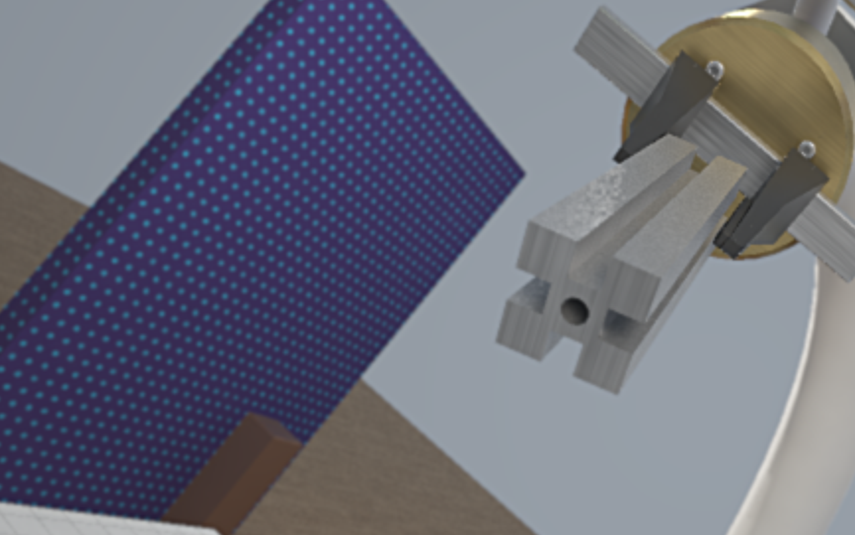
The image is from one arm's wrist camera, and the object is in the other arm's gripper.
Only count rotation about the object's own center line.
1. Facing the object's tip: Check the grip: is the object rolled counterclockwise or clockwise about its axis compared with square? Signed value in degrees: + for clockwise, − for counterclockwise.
-17
